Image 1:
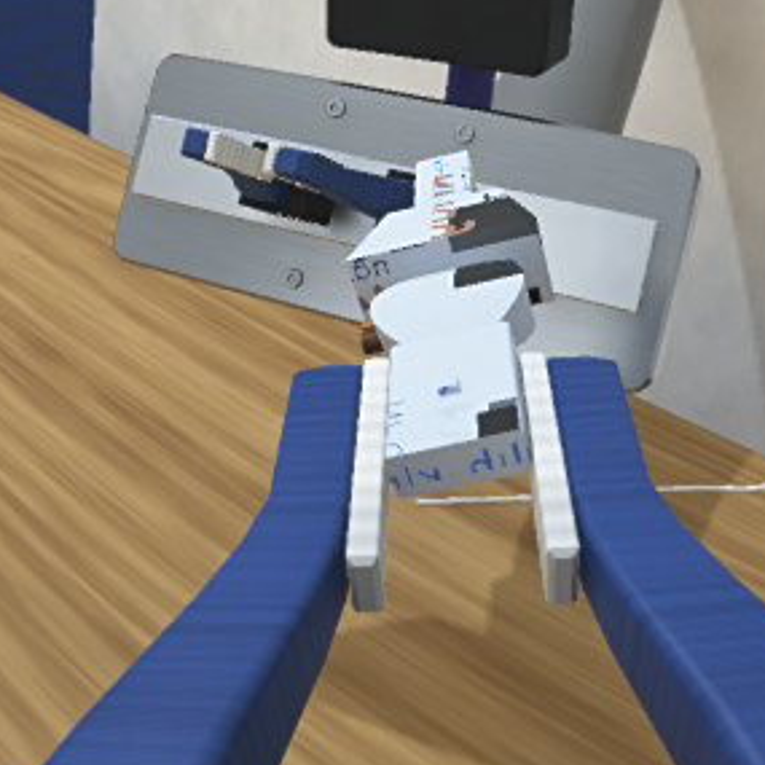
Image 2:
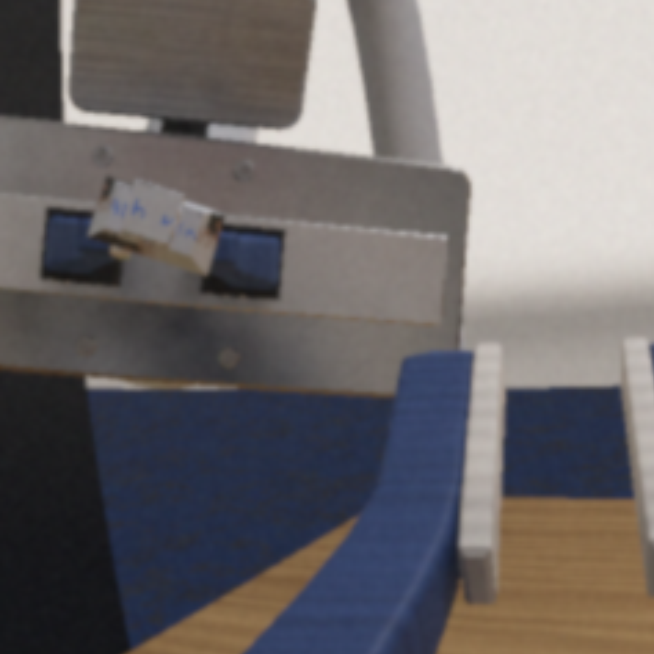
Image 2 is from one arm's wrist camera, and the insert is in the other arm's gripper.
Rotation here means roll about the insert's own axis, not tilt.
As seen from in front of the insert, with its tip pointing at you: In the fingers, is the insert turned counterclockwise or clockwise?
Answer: Clockwise
